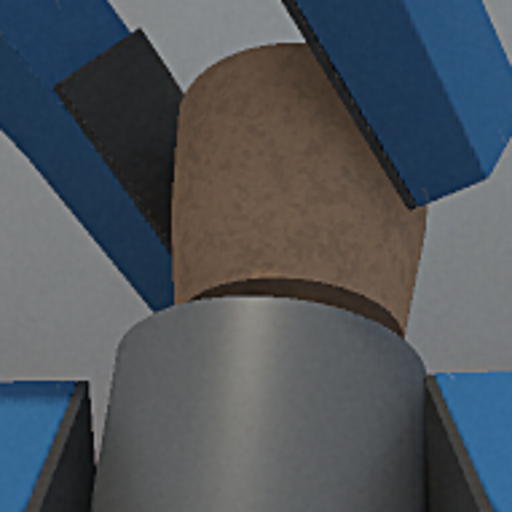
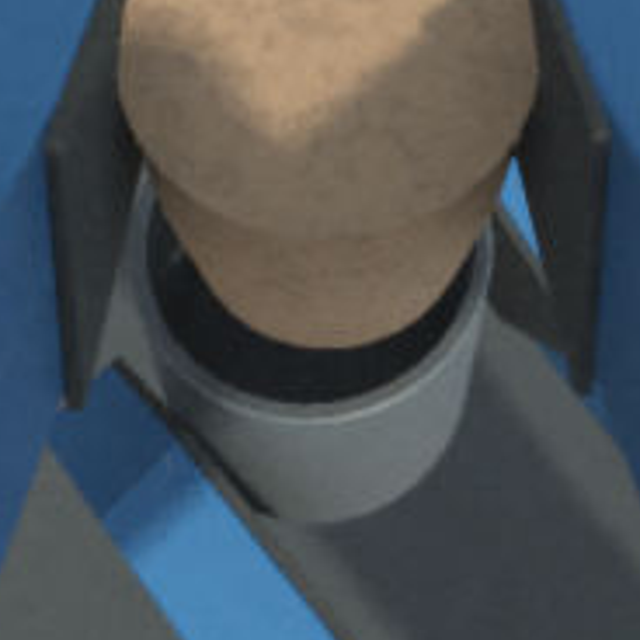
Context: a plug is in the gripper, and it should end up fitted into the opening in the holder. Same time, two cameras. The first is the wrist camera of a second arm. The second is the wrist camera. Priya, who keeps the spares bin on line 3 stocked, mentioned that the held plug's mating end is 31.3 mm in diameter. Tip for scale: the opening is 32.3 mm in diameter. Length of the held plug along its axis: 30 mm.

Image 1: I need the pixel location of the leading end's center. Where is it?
(289, 337)
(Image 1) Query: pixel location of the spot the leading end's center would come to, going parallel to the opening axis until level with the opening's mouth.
(286, 370)
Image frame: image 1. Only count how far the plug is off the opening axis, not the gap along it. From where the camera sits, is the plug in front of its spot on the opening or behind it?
in front
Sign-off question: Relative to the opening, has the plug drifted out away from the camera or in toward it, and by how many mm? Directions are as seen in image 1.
In toward the camera, 0.9 mm
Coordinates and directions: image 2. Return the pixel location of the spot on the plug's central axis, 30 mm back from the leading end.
(329, 37)
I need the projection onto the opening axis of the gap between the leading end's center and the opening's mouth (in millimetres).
4.3 mm
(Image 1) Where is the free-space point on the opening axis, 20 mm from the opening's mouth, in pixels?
(283, 228)
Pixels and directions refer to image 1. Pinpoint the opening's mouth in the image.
(271, 372)
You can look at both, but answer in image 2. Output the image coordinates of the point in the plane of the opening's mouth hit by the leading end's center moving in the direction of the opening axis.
(330, 228)
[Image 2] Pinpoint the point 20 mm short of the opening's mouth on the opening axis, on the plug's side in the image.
(307, 134)
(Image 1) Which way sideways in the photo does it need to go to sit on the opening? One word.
left
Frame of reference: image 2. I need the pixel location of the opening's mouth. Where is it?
(311, 234)
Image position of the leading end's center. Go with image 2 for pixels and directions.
(330, 208)
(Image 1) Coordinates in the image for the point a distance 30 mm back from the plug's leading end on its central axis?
(305, 134)
